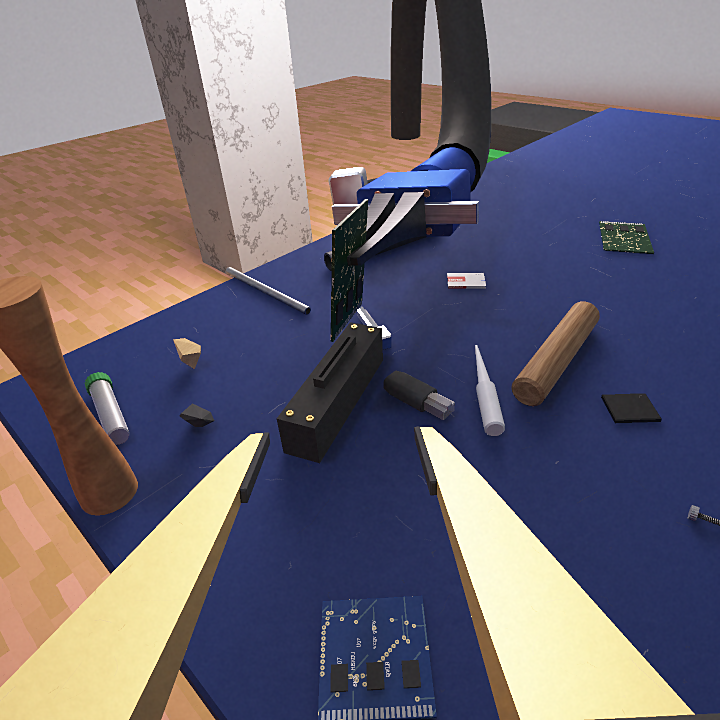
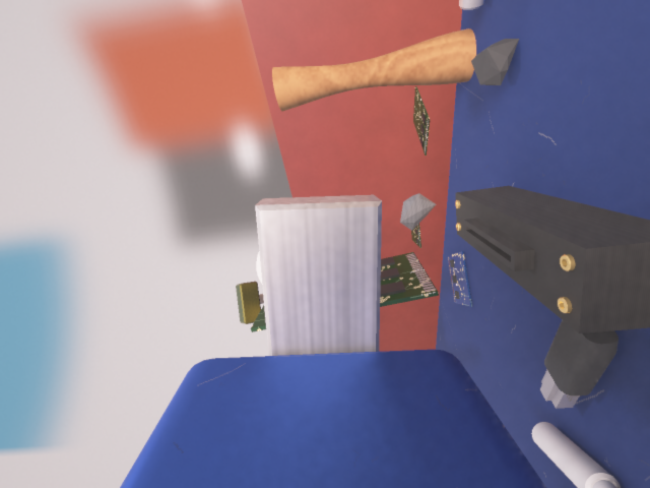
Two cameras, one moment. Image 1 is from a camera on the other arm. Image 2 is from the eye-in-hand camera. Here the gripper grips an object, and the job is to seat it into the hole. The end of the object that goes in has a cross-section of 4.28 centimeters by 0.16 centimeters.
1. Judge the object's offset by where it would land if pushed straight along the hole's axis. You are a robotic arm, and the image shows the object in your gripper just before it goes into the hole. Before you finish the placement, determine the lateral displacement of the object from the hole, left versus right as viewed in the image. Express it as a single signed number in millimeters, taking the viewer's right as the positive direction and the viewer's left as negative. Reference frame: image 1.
+8.8 mm
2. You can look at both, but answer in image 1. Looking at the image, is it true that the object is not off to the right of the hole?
No
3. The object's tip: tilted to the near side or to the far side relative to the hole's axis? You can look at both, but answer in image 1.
Far side
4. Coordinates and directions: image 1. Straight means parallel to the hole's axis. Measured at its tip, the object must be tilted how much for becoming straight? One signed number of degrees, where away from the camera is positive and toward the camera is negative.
-3°
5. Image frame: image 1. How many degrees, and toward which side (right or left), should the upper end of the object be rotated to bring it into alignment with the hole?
6° to the left
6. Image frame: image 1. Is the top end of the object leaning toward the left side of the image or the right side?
Right side
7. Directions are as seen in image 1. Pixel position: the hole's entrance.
[335, 356]
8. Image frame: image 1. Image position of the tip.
[347, 322]
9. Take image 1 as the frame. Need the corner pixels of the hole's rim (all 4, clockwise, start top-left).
[348, 336], [351, 337], [321, 377], [318, 377]
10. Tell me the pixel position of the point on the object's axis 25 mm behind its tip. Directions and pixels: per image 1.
[348, 285]
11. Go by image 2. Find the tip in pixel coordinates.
[424, 270]
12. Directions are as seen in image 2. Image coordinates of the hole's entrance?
[484, 241]
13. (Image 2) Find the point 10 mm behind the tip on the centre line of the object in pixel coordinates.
[399, 275]
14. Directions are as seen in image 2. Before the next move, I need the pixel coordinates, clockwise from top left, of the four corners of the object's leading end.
[413, 252], [437, 290], [438, 295], [414, 255]
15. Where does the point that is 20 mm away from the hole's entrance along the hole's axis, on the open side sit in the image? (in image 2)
[432, 246]
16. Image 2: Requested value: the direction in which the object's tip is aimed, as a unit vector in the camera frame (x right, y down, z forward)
[0.96, -0.22, -0.14]
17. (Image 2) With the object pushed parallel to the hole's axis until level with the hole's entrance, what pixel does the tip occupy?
[488, 263]
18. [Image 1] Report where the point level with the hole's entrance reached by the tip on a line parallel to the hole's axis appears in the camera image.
[349, 355]
